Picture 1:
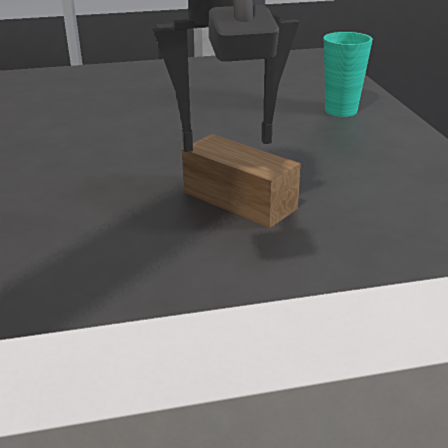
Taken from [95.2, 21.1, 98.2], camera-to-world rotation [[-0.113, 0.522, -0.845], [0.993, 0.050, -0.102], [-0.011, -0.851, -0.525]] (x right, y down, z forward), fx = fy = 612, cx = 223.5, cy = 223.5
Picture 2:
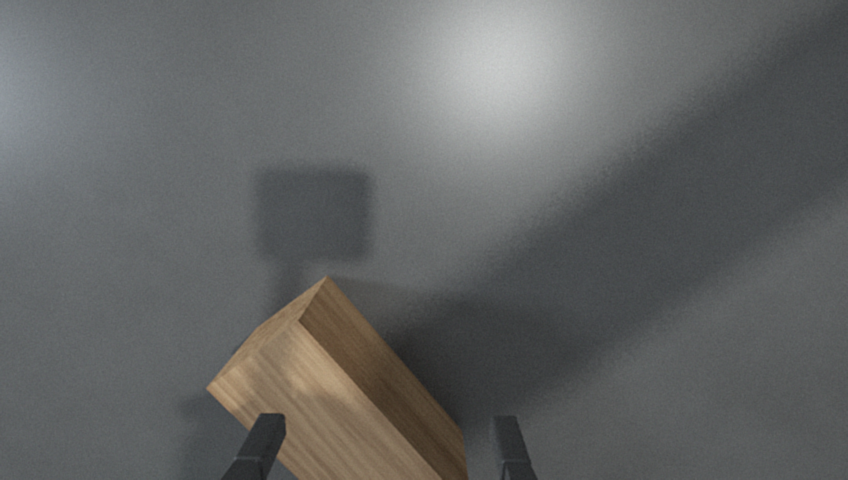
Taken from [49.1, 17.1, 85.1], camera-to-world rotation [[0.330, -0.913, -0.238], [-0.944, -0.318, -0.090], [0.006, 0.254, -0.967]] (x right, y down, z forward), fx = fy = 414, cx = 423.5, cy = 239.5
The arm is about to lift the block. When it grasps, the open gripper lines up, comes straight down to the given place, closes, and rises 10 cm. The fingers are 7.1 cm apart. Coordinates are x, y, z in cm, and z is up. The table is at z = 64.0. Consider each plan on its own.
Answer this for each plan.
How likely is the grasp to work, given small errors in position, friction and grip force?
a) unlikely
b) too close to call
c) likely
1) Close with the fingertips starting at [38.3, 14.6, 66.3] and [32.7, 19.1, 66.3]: c
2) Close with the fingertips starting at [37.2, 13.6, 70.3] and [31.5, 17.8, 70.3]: a
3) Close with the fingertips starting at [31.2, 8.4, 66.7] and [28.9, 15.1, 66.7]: a
